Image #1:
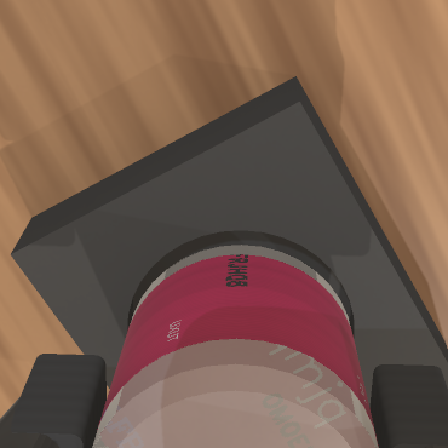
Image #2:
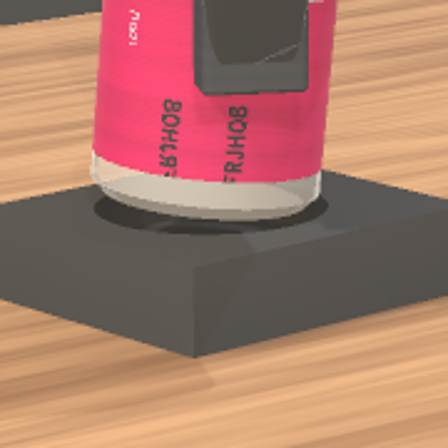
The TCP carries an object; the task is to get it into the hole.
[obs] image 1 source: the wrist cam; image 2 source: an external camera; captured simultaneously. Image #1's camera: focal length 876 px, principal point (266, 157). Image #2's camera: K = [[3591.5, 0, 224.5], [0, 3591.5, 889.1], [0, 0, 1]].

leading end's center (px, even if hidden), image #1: (240, 344)
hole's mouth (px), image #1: (241, 333)
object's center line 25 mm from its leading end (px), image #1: (237, 438)
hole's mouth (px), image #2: (210, 206)
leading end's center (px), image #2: (204, 196)
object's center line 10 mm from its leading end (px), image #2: (209, 128)
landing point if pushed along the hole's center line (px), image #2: (204, 206)
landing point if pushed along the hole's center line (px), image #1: (240, 338)

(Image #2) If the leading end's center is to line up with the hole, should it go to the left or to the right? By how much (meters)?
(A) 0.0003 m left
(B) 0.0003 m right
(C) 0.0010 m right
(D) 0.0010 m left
C

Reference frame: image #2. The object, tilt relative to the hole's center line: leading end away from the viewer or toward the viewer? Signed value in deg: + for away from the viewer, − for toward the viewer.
-1

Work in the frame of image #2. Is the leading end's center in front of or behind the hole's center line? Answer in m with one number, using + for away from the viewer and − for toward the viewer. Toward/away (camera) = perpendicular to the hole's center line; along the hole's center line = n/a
-0.0002
